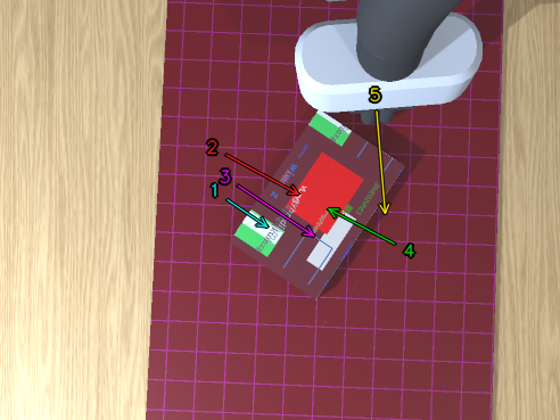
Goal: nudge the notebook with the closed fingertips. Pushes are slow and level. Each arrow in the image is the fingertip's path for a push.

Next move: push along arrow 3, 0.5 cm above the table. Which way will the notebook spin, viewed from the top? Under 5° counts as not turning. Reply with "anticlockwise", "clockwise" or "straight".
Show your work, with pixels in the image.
The push goes from (237, 185) to (313, 235).
In the image, it goes mostly right.
The center of mass is at (317, 204).
The push's line passes below the center of mass.
Pushing right, below the center of mass, turns it counterclockwise.
Answer: anticlockwise
